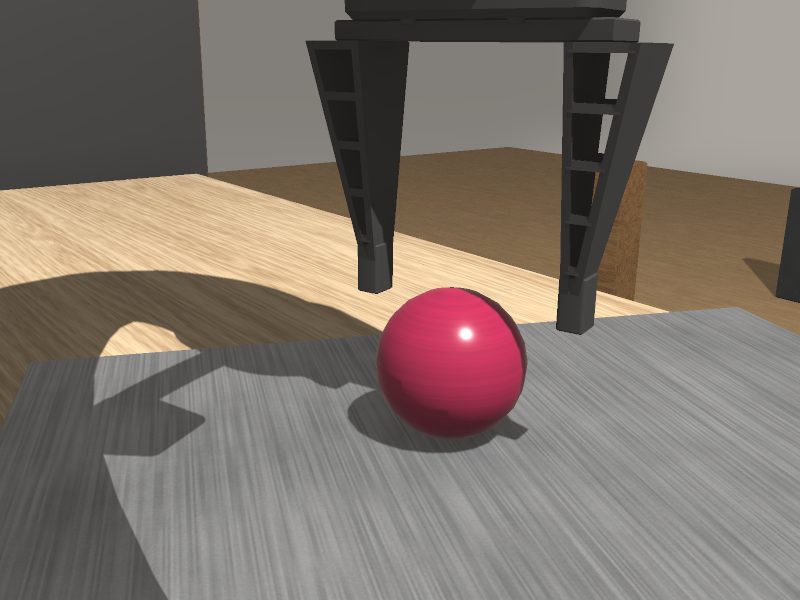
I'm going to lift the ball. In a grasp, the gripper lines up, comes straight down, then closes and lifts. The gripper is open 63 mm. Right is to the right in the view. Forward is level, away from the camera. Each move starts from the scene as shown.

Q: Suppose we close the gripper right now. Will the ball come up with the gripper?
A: No.

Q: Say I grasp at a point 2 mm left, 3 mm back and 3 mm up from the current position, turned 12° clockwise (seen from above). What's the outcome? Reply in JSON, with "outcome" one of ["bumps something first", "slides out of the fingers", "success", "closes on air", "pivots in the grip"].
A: {"outcome": "slides out of the fingers"}

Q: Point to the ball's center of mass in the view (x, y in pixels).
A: [451, 362]

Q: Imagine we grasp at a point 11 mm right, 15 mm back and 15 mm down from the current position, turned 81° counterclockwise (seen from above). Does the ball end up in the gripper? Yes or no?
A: No

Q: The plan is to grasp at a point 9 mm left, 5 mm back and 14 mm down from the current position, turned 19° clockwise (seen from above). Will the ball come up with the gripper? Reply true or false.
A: true

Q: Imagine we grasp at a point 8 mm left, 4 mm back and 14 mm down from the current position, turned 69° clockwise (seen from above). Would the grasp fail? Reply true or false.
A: false
